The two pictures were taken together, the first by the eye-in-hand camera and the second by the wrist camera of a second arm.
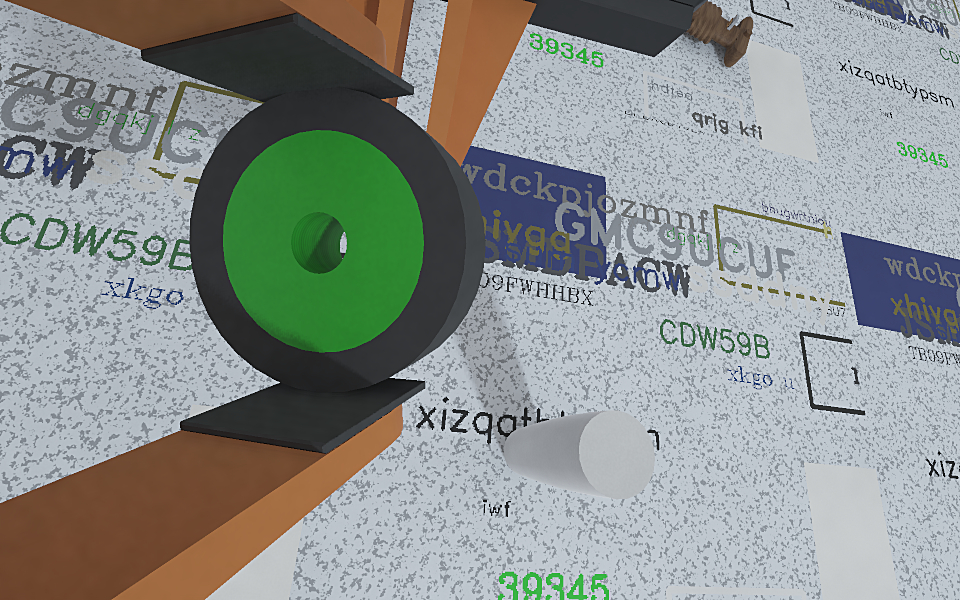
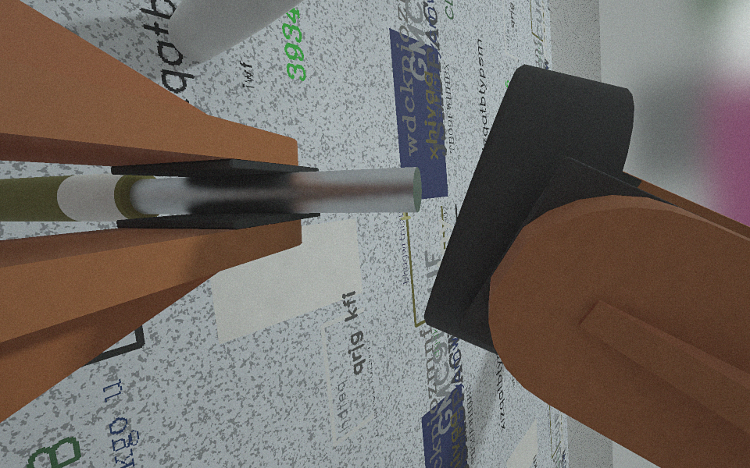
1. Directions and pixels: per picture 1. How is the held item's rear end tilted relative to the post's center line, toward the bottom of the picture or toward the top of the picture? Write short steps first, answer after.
Leading end at [363, 246]
10 mm back along its center line: [333, 244]
If it were straight, that would be at [355, 247]
The difference has a component of 3.1 px toward the top of the picture
At about 6.62 px/mm, that's 3.1 / 6.62 = 0.5 mm
Its rear end leans asin(0.5 / 10) = 3° that way, so its leading end points toward the bottom of the picture
Final answer: Up

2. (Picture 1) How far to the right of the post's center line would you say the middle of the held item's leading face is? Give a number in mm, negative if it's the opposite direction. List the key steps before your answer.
Leading end at [363, 246], post at [385, 208]
Gap along the axis ≈ 7.3 mm
Pushed straight on, it lands at [367, 246]
Its miss has a component of 18.5 px to the left
Scale that way ≈ 5.43 px/mm
Offset = 18.5 / 5.43 = 3.4 mm
Final answer: -3.4

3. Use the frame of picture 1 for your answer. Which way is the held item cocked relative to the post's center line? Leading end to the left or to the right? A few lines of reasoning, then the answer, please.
Leading end at [363, 246]
10 mm back along its center line: [333, 244]
If it were straight, that would be at [355, 247]
The difference has a component of 22.8 px to the left
At about 6.77 px/mm, that's 22.8 / 6.77 = 3.4 mm
Its rear end leans asin(3.4 / 10) = 20° that way, so its leading end points to the right
Final answer: Right

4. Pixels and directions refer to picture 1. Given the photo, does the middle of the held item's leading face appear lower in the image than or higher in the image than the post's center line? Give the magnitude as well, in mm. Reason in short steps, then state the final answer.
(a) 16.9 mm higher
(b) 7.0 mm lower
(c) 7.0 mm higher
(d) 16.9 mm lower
Leading end at [363, 246], post at [385, 208]
Gap along the axis ≈ 7.3 mm
Pushed straight on, it lands at [367, 246]
Its miss has a component of 37.8 px toward the bottom of the picture
Scale that way ≈ 5.37 px/mm
Offset = 37.8 / 5.37 = 7.0 mm
Final answer: b
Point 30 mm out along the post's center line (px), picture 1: [368, 191]
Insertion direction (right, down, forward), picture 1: [-0.14, -0.11, 0.98]
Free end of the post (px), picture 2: [417, 189]
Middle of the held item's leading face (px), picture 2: [468, 200]
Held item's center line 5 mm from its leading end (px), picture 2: [497, 210]
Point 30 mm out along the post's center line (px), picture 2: [644, 184]
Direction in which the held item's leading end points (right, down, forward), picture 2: [-0.91, -0.34, 0.23]
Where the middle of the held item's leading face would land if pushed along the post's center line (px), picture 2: [425, 201]
